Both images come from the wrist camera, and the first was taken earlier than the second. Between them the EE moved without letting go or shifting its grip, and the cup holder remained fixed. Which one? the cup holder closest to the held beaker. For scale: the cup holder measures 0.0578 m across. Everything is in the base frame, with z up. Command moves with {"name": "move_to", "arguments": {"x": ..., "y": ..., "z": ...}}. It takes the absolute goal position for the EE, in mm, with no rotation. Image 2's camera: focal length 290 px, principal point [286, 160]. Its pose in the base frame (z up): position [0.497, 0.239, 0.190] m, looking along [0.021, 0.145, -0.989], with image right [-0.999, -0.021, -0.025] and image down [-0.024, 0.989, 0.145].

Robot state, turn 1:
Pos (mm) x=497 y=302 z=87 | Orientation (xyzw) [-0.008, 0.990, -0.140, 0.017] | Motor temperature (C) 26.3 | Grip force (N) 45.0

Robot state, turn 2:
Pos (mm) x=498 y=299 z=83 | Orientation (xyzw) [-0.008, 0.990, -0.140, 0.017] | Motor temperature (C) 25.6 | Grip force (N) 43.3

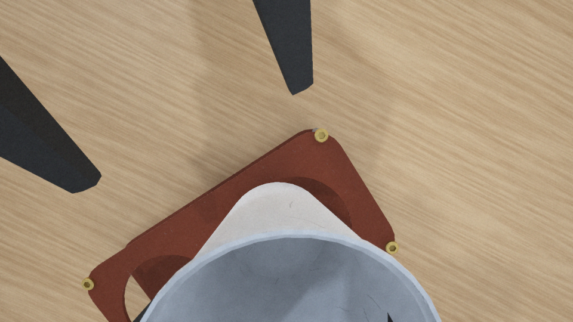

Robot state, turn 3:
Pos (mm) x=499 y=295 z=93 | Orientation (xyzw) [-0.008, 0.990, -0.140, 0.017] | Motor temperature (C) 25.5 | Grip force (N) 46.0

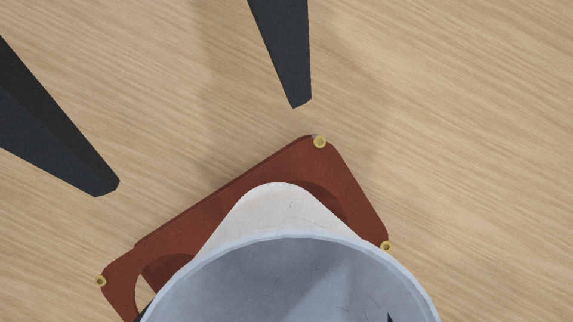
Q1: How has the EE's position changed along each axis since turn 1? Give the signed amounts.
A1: x=2 y=-7 z=6
